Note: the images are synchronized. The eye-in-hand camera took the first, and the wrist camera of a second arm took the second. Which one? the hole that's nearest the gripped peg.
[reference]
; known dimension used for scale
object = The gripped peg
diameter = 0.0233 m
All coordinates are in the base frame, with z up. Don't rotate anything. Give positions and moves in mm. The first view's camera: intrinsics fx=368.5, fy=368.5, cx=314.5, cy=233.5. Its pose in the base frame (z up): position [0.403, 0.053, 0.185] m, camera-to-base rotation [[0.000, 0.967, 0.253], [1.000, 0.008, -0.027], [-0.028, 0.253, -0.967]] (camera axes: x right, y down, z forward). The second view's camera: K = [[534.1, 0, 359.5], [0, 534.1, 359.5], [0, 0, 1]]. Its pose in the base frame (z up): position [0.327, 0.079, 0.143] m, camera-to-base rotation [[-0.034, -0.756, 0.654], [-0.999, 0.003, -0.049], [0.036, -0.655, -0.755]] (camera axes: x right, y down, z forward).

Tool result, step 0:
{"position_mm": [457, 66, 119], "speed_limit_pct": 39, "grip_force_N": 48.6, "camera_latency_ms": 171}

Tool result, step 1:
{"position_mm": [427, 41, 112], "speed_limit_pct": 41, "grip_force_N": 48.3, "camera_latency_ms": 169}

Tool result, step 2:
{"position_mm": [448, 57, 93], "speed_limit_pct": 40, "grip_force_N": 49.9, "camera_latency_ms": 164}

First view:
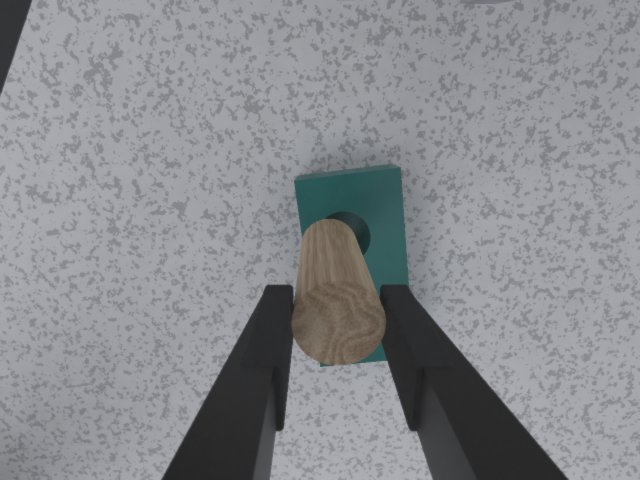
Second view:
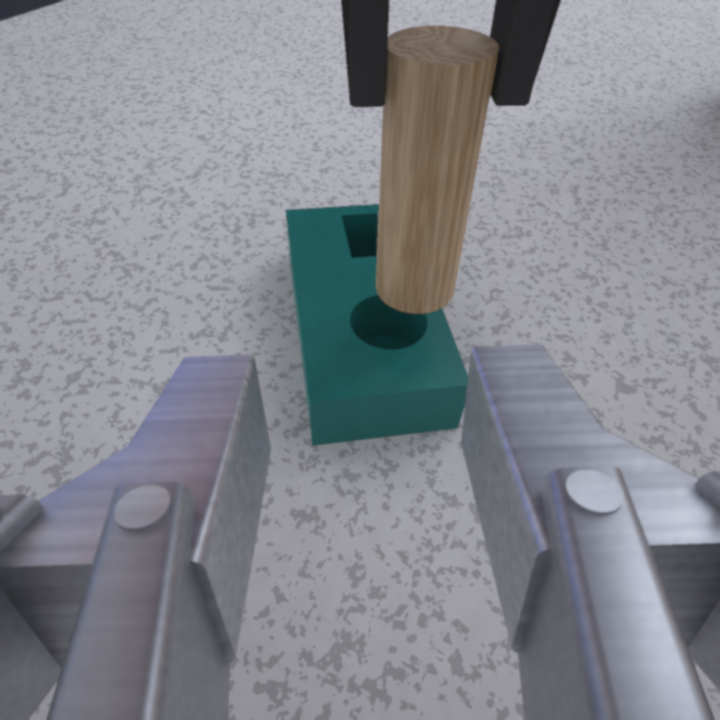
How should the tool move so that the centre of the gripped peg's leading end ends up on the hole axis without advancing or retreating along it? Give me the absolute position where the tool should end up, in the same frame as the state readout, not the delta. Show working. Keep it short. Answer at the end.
Now at [448, 57, 93]
Move by [1, 7, 0]
x: 448 + 1 = 449
y: 57 + 7 = 64
z: 93 + 0 = 93
Answer: [449, 64, 93]
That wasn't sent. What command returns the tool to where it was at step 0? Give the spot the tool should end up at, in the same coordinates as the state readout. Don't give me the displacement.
[457, 66, 119]
